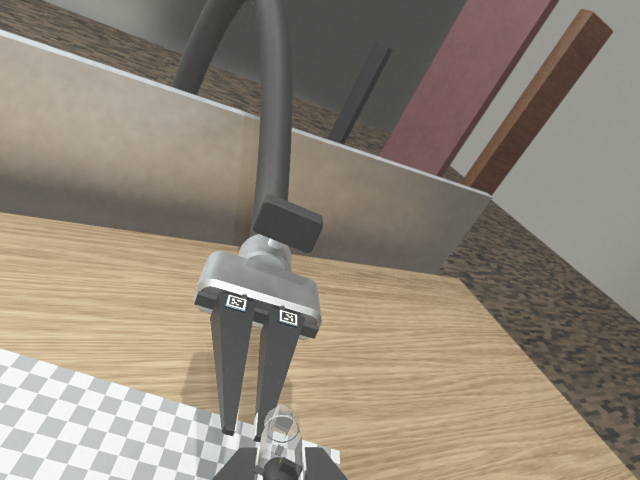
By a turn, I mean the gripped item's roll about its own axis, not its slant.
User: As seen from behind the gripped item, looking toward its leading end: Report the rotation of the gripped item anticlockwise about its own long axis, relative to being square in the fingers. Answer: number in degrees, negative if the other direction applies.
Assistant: -25
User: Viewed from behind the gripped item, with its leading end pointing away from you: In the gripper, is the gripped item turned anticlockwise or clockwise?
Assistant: Clockwise
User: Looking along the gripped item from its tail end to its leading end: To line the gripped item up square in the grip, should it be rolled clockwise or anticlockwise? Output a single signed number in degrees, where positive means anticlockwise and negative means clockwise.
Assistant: 25
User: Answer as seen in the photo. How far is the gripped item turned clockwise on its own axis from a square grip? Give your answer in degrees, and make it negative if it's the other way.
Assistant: 25
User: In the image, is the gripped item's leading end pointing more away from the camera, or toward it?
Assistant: Away
